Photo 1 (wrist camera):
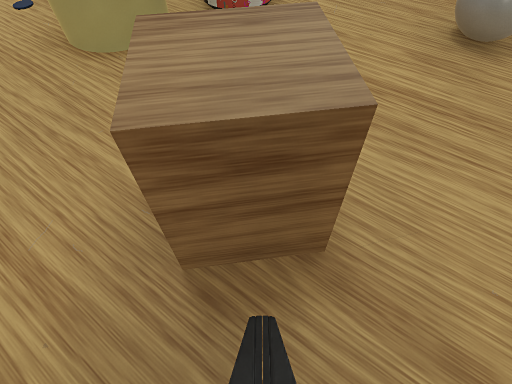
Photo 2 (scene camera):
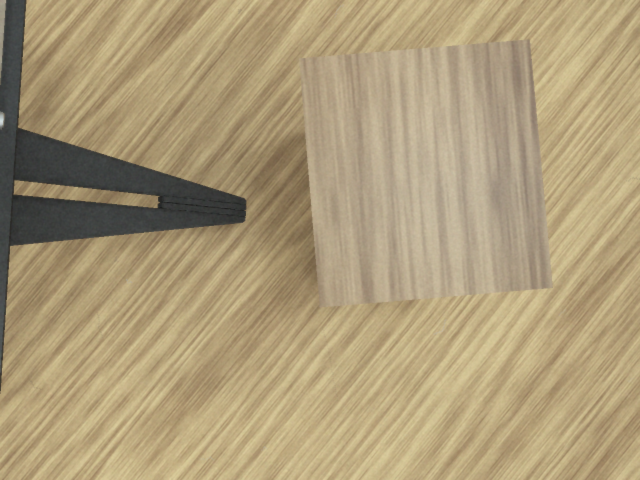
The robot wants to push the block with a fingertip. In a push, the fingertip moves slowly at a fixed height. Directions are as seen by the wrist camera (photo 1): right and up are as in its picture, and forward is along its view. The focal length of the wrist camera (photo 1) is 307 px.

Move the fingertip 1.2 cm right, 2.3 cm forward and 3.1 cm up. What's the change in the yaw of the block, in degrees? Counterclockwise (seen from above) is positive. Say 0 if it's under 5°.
10

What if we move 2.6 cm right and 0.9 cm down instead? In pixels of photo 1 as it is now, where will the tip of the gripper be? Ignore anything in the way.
(330, 343)

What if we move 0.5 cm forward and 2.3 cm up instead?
(261, 259)
